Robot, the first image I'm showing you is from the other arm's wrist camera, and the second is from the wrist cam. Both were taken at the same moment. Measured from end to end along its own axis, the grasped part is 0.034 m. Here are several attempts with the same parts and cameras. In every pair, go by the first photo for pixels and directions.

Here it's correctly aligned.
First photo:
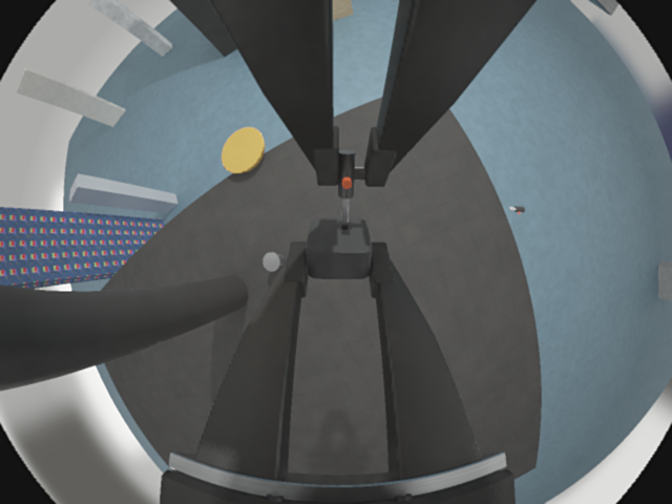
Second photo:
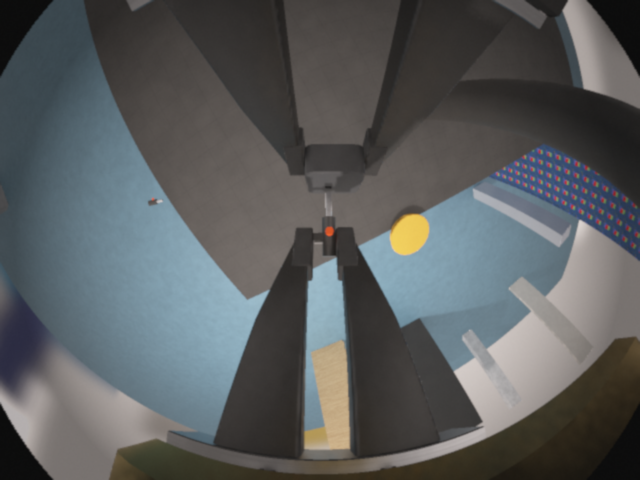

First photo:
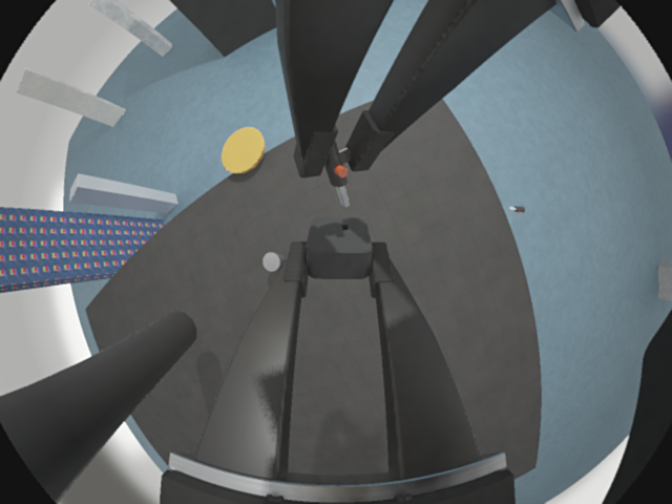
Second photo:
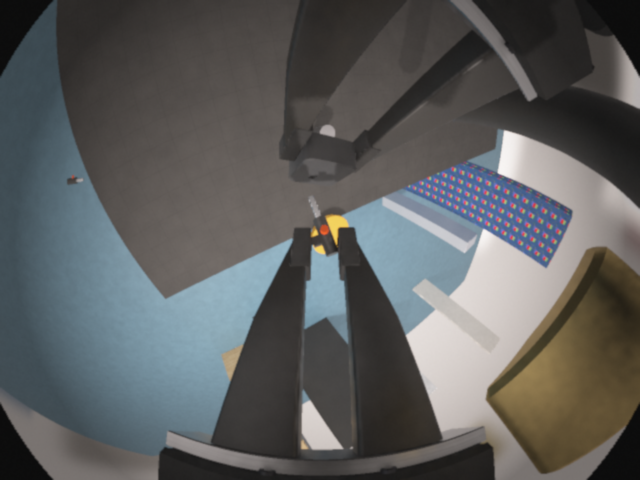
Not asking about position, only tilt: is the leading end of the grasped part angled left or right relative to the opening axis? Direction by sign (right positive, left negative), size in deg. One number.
+15
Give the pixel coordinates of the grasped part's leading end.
[345, 204]

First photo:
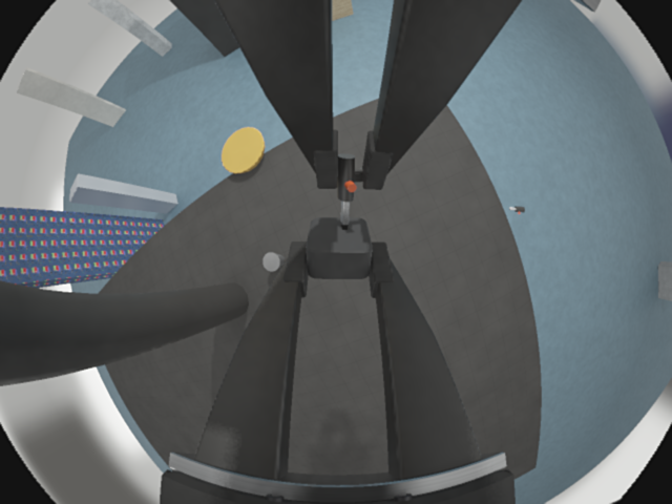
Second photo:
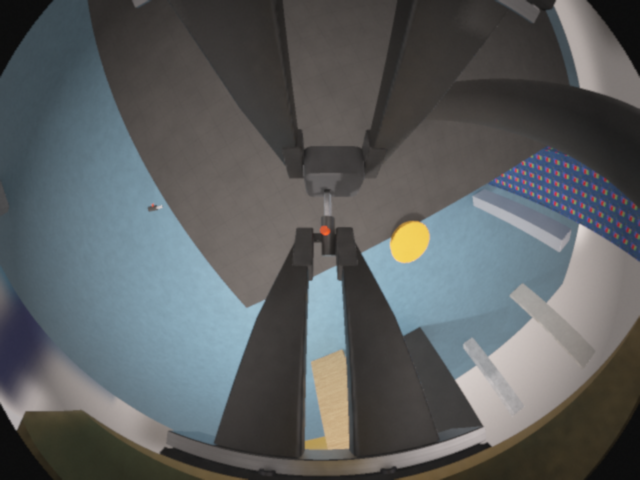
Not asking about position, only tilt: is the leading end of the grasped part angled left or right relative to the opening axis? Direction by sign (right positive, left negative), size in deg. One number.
0
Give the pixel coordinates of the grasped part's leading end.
[344, 222]

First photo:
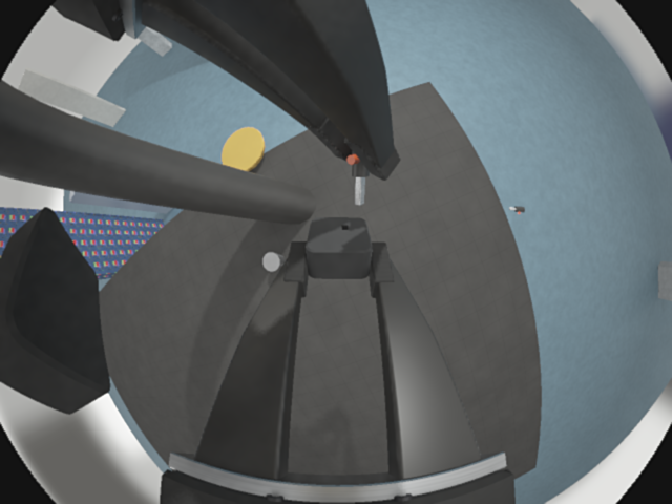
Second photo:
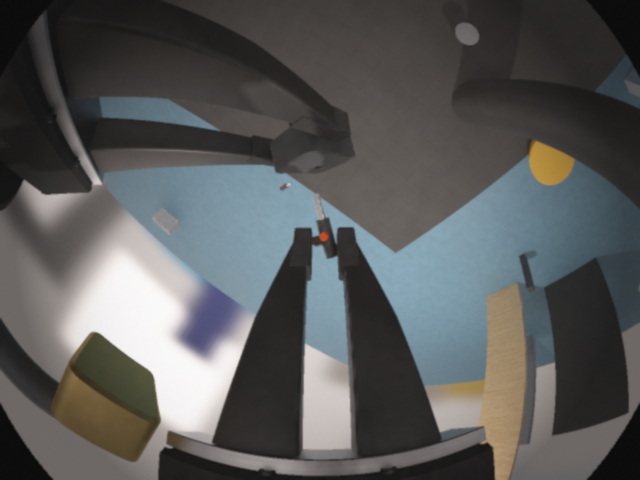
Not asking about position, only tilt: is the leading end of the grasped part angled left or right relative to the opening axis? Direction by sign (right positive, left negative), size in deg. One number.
0
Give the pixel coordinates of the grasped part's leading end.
[359, 203]
